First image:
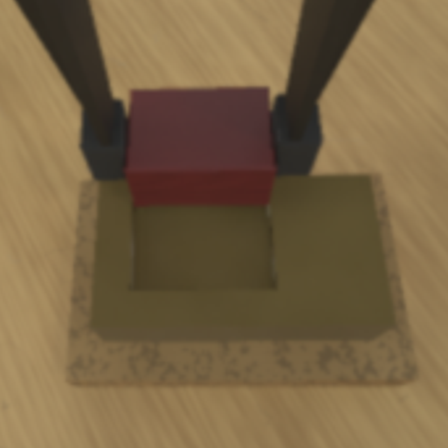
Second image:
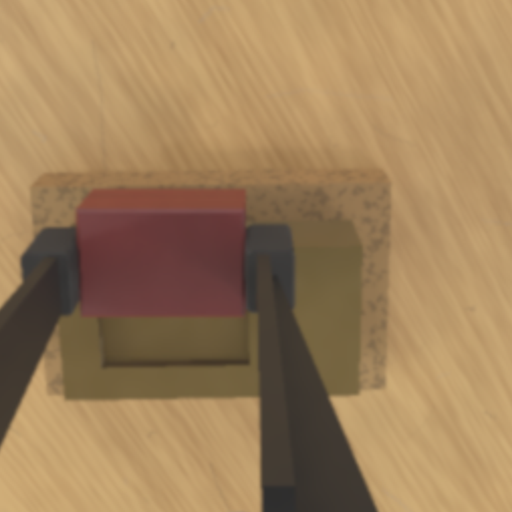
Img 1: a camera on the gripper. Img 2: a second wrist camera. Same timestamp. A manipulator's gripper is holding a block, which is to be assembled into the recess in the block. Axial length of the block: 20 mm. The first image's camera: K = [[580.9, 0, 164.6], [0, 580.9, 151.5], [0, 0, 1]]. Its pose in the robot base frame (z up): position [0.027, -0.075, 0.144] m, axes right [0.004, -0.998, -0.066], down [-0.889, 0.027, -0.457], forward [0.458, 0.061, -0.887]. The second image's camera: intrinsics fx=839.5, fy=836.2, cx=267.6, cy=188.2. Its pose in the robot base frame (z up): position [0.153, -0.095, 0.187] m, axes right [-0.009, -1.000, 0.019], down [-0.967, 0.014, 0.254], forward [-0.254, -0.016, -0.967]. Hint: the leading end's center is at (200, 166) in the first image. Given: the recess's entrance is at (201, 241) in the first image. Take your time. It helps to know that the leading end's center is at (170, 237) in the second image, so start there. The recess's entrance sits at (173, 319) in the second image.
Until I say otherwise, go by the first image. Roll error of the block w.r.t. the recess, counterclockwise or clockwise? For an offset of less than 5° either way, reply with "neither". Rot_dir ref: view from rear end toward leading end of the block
neither
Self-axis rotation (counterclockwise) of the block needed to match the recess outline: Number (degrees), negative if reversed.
+1
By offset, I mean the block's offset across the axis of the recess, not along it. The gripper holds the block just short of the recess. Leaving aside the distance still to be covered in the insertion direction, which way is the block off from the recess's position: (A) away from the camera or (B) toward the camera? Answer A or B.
A
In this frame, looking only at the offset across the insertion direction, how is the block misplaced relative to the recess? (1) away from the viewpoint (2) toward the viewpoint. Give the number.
1
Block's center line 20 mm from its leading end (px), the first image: (199, 126)
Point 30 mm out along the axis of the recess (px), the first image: (200, 194)
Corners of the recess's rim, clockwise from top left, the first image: (133, 198), (269, 195), (277, 289), (130, 291)
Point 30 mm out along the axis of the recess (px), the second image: (160, 380)
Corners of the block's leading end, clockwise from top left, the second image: (96, 191), (242, 191), (242, 283), (100, 283)
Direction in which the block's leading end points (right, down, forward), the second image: [-0.02, -0.21, 0.98]
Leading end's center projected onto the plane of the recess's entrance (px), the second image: (171, 237)
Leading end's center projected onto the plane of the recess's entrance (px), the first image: (200, 167)
